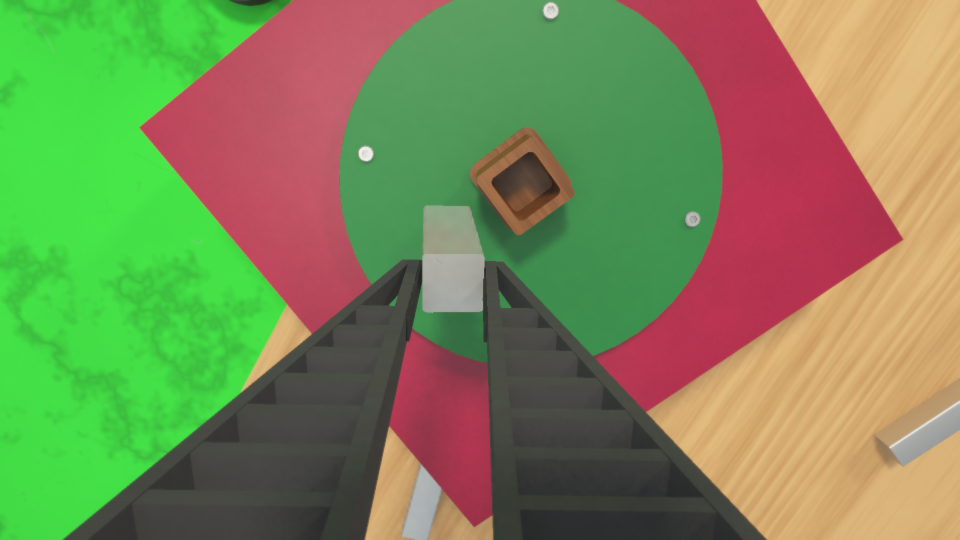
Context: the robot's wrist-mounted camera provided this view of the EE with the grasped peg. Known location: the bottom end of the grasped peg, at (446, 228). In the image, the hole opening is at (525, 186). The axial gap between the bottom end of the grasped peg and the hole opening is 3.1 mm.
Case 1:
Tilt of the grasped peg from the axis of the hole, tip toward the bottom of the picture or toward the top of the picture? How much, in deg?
4 deg up
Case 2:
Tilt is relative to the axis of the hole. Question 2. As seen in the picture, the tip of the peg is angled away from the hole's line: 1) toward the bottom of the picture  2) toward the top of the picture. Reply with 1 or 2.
2
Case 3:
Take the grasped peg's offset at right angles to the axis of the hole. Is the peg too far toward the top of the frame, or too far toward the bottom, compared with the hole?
Too far toward the bottom
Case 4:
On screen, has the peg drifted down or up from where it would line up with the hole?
Down
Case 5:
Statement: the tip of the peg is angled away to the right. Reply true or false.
false
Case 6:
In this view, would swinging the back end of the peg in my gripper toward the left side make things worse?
No
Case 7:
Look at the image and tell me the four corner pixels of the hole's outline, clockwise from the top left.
(488, 181), (531, 149), (562, 191), (519, 223)
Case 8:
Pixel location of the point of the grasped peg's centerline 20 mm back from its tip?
(449, 248)
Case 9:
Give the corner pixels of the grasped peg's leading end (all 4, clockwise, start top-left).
(423, 205), (470, 205), (469, 251), (423, 251)
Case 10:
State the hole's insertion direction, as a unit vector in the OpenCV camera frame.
[-0.01, -0.22, 0.98]
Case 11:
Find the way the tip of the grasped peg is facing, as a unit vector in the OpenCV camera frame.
[-0.07, -0.29, 0.95]
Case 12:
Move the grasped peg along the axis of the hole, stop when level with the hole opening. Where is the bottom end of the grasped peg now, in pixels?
(447, 226)
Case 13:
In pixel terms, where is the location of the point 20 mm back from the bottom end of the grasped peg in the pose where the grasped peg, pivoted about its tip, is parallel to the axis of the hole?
(443, 241)
